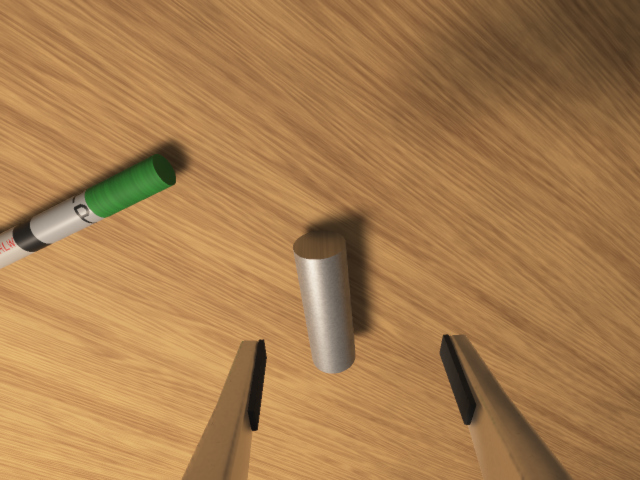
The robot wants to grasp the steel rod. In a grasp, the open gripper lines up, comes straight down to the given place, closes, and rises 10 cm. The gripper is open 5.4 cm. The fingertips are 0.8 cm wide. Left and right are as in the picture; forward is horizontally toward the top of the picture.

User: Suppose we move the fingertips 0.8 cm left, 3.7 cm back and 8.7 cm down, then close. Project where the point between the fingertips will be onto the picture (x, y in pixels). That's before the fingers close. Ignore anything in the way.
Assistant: (322, 271)

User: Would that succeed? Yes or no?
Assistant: Yes

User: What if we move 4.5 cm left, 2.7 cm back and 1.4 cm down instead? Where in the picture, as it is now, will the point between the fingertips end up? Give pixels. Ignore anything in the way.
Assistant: (228, 369)
